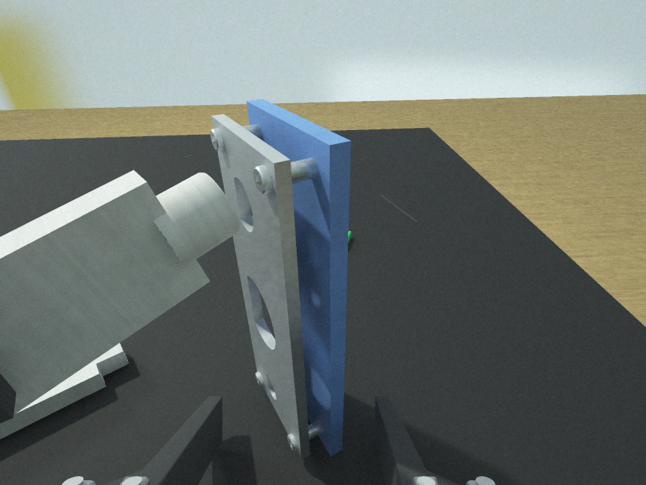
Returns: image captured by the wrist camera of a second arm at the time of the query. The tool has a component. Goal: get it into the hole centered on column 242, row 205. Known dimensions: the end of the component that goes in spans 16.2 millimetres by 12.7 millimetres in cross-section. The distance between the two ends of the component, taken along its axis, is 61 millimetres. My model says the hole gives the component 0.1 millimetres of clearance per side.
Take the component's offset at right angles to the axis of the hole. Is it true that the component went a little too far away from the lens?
No
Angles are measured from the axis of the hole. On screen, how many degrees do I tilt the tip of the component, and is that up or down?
17°, down
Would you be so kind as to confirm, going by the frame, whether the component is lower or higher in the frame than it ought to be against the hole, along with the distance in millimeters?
Higher, 2.1 mm
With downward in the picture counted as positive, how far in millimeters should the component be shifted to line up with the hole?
+2.1 mm
